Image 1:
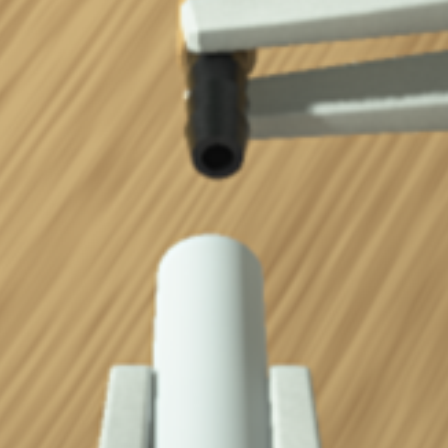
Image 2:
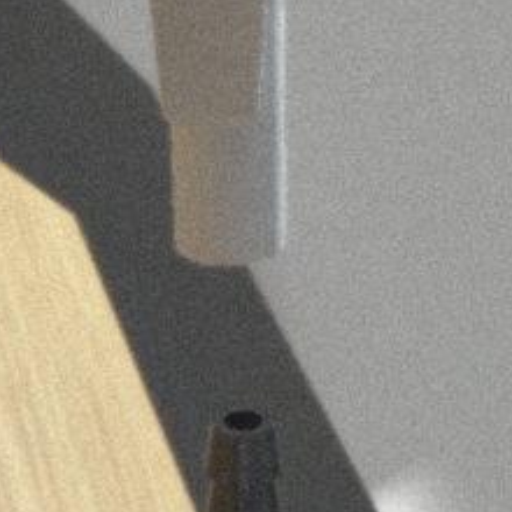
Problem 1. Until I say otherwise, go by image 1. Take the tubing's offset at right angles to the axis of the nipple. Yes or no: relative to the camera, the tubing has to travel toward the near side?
Yes

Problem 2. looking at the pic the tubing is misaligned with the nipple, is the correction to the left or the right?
to the right
